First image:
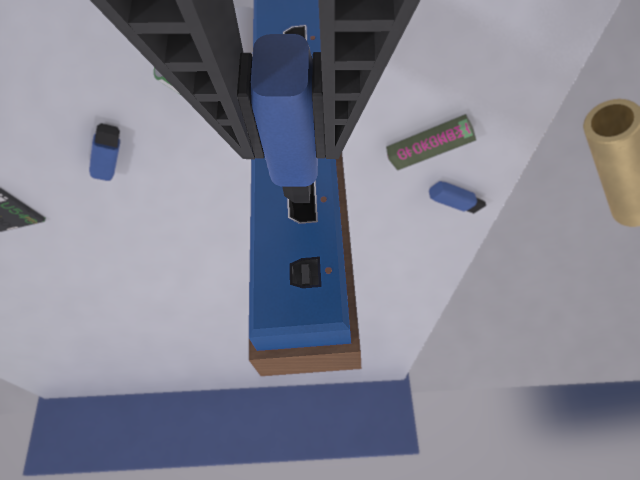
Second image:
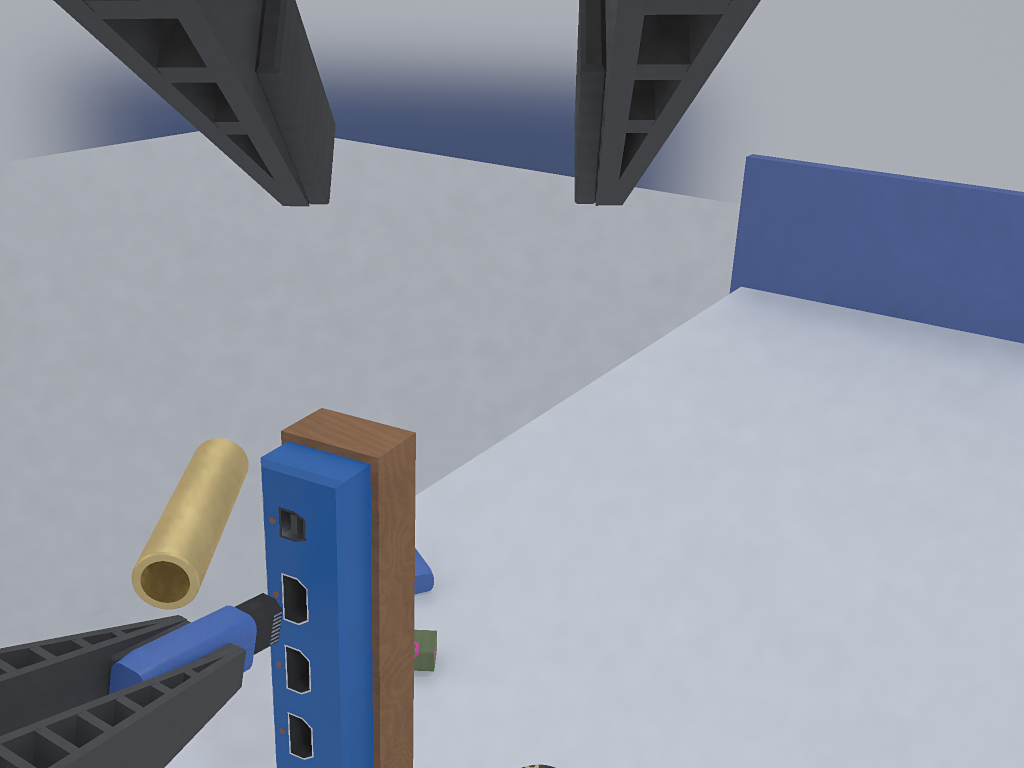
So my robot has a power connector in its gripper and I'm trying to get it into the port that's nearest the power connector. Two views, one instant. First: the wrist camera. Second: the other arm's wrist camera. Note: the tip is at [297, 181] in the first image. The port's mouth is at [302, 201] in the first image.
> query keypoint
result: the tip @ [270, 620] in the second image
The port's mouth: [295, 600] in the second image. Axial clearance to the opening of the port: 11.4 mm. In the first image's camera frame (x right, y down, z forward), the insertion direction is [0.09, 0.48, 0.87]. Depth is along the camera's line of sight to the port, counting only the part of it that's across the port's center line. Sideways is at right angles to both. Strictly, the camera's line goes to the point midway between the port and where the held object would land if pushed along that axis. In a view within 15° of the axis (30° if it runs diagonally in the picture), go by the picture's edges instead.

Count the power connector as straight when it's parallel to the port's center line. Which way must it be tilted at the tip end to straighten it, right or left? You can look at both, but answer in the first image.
right

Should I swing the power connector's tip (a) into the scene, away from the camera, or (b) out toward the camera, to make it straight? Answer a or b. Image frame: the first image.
b

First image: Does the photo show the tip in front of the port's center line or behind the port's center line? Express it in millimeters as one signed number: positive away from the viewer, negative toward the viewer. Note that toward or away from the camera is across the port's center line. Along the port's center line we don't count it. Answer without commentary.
+0.1

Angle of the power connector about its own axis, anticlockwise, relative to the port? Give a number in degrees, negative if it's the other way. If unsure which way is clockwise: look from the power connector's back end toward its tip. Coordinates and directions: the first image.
-4

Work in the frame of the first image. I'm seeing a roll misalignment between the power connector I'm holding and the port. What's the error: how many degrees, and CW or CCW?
4° CW
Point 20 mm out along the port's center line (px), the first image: [294, 164]
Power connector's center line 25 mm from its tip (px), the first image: [291, 137]
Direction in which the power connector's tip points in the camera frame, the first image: [0.03, 0.34, 0.94]
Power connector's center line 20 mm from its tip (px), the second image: [221, 646]
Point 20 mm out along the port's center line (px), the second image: [251, 635]
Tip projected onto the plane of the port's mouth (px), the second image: [295, 601]
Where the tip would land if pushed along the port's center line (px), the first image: [302, 201]
